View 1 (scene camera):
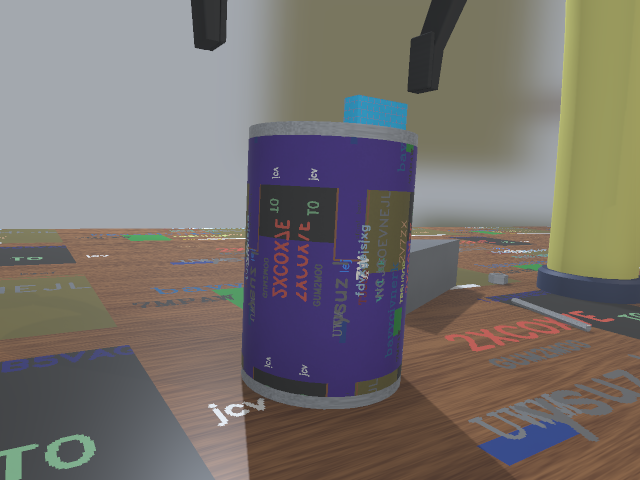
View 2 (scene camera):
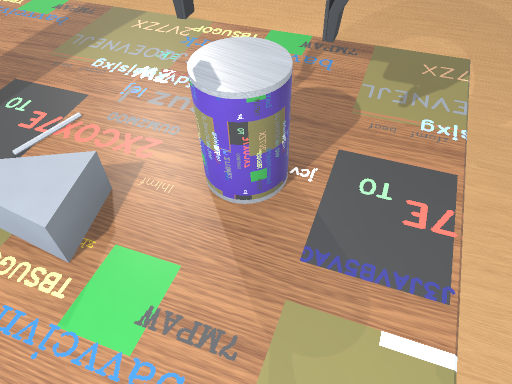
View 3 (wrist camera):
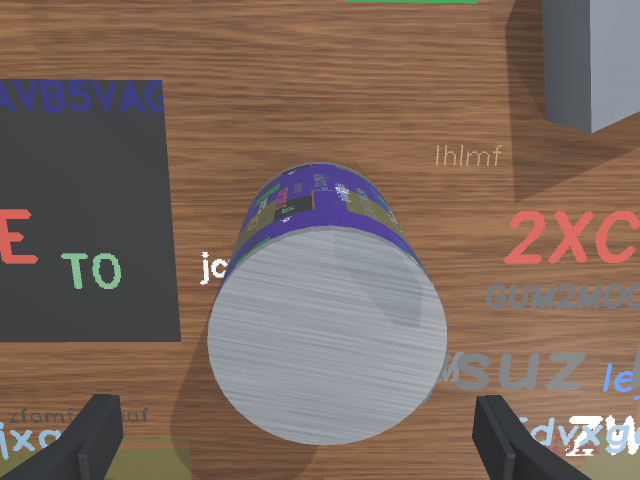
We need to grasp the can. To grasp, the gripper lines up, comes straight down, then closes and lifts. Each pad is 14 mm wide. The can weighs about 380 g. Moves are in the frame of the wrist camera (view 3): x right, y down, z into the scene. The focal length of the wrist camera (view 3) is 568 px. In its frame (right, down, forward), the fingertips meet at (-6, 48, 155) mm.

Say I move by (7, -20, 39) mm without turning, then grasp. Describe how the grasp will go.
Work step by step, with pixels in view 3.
Open fingertips: (182, 321) and (462, 323)
Their height above the table: 90 mm
Way in: clear.
The fingers overlap it by 20 mm from their tips.
Width at the pads: 73 mm
Once gripped, the pads press on it head-on.
Weight: about 380 g
Center of mass: (322, 278), 2 mm horizontally from the middle of where it's gripped
The pads can hold that.
Answer: It's held firmly, and lifts cleanly.
